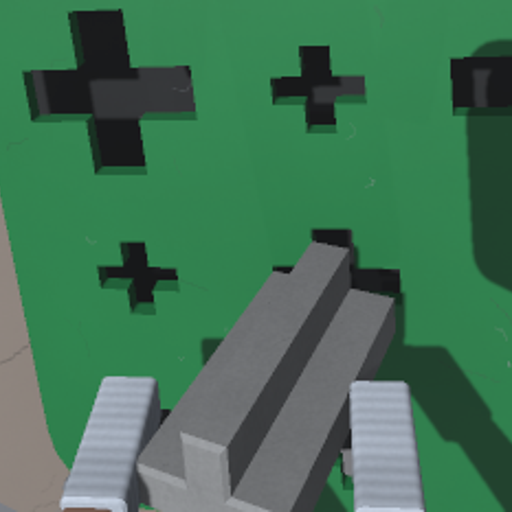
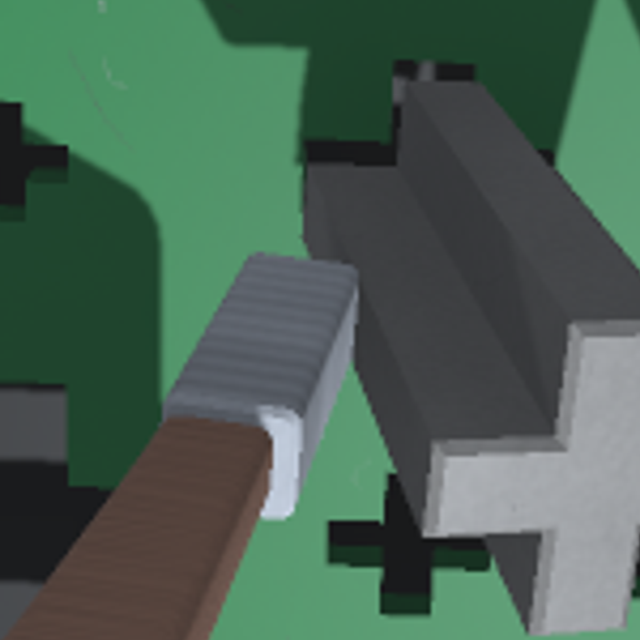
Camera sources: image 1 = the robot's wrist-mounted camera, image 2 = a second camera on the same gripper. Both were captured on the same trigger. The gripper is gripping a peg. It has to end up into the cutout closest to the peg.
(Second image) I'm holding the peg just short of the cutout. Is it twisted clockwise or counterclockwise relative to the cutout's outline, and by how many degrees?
Clockwise, 3 degrees.

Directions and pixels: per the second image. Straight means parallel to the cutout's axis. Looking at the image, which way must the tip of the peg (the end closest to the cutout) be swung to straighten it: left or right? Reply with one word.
right

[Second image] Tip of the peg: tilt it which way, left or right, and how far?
14° to the right
